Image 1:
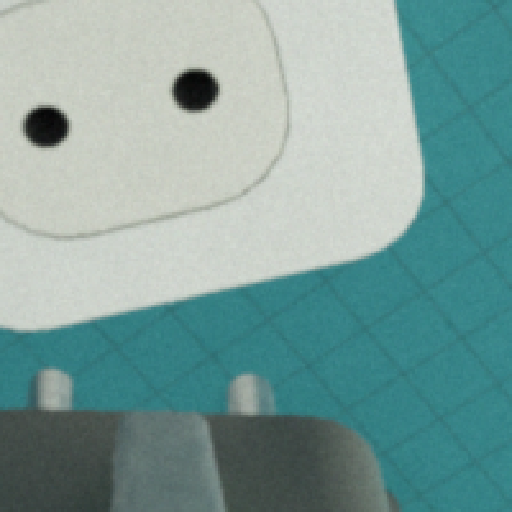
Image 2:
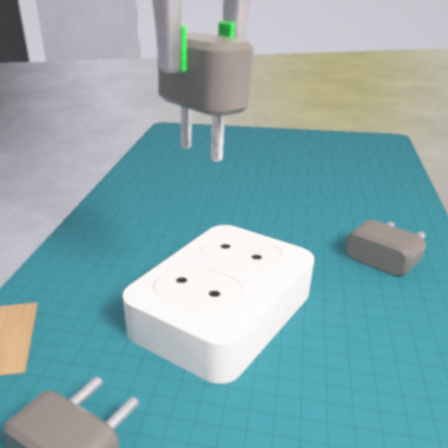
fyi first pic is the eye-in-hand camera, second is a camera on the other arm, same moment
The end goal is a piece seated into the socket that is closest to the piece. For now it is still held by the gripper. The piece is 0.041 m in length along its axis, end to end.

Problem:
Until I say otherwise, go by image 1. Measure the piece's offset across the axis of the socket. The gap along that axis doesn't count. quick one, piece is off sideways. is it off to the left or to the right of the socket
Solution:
to the right
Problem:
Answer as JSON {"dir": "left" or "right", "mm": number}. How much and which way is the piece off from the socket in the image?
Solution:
{"dir": "right", "mm": 1.6}
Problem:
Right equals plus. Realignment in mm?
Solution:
-1.6 mm
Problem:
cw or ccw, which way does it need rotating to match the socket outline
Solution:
ccw
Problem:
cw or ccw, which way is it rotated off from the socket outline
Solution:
cw
